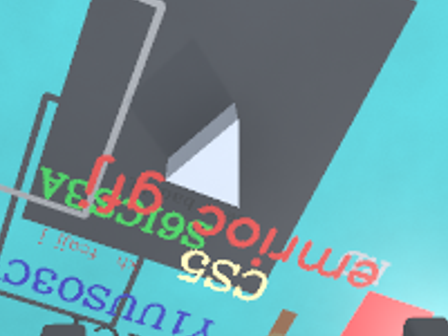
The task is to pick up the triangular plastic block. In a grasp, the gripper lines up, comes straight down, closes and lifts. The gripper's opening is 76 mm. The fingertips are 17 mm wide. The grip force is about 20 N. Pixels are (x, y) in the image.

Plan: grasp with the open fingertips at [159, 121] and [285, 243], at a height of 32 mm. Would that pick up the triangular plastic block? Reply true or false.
false
